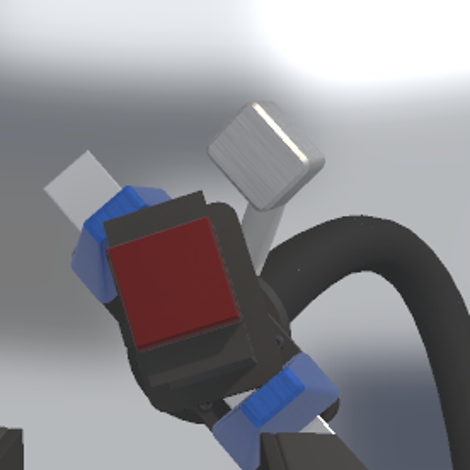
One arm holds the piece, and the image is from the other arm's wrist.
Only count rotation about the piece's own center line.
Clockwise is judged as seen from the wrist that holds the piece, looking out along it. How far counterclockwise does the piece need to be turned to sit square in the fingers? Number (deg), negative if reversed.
-24
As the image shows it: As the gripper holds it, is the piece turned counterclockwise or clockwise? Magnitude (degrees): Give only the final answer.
24° clockwise
